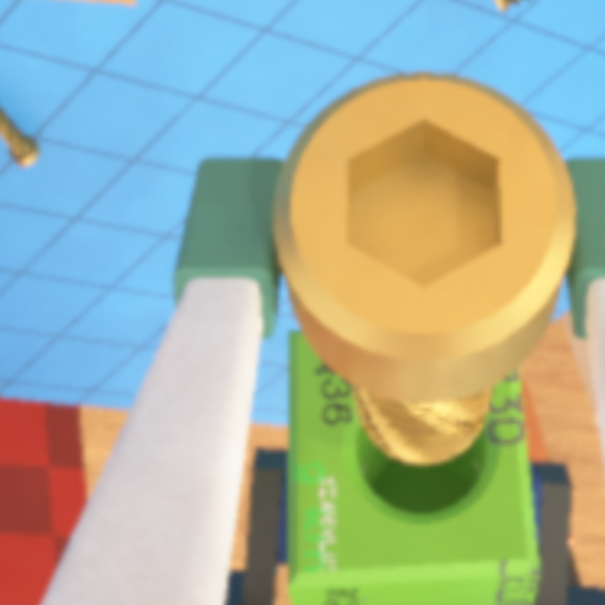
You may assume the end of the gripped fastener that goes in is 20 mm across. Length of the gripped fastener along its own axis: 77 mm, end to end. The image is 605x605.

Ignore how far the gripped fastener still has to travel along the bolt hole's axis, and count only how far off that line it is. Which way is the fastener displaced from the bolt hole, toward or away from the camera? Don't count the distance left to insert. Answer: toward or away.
toward

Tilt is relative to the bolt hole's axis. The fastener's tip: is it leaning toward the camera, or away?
away

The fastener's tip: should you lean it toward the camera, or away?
toward
